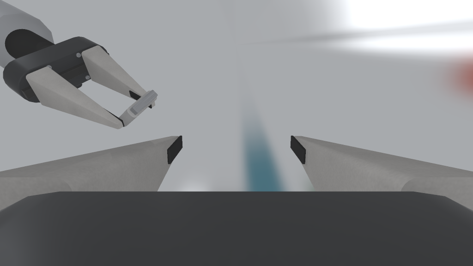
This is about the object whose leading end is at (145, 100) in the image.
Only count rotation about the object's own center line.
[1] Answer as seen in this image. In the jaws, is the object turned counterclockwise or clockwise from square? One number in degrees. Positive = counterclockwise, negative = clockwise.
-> 8
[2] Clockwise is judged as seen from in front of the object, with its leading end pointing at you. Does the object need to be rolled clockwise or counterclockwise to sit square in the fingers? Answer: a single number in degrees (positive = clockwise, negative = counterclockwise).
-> 8
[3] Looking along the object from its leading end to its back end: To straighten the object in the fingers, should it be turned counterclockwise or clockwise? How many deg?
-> clockwise, 8 degrees
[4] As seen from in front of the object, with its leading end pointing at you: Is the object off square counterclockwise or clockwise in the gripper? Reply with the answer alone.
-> counterclockwise
